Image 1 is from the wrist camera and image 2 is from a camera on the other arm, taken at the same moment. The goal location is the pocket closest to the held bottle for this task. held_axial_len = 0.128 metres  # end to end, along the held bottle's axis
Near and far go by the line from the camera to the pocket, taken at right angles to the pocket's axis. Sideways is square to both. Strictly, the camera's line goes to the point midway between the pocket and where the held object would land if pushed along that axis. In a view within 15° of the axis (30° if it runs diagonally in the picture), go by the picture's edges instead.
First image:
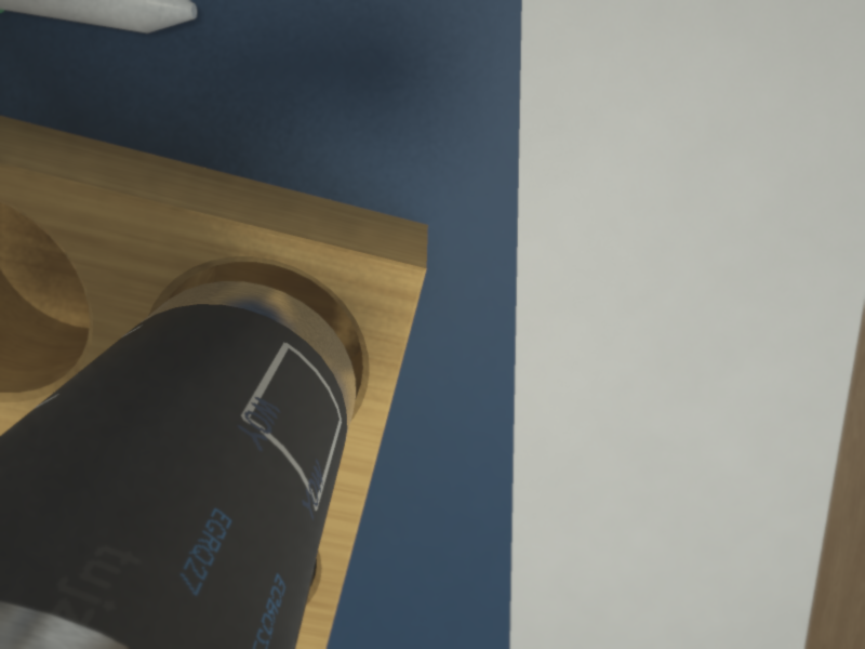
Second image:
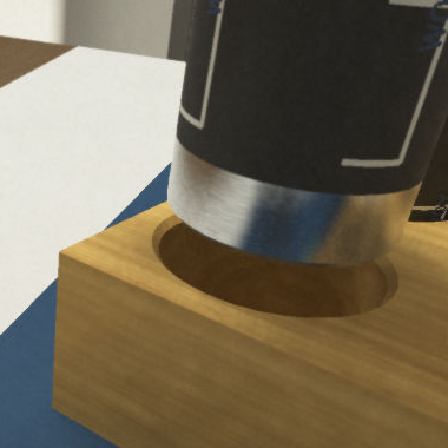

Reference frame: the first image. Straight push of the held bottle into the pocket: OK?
Yes. It's lined up and straight, so push it straight in.
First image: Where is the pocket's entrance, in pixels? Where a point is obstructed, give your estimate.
(257, 364)
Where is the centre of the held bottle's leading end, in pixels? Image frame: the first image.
(248, 381)
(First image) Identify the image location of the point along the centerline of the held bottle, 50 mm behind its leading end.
(165, 513)
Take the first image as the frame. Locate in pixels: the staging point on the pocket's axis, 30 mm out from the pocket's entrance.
(220, 423)
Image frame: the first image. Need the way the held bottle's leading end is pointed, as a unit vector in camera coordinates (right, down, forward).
[0.01, -0.39, 0.92]
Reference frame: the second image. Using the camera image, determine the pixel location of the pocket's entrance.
(272, 253)
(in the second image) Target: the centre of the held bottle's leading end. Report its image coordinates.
(279, 216)
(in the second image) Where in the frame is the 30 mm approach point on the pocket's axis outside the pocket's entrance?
(301, 136)
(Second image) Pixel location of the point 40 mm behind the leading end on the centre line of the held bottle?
(323, 43)
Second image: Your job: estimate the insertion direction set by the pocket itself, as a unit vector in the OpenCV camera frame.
[-0.09, 0.82, 0.57]
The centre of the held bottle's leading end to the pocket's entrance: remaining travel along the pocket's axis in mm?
10 mm
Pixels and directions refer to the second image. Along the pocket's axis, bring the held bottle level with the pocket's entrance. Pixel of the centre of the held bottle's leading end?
(270, 252)
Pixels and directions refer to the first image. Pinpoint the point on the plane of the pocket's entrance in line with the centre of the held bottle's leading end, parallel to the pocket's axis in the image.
(259, 364)
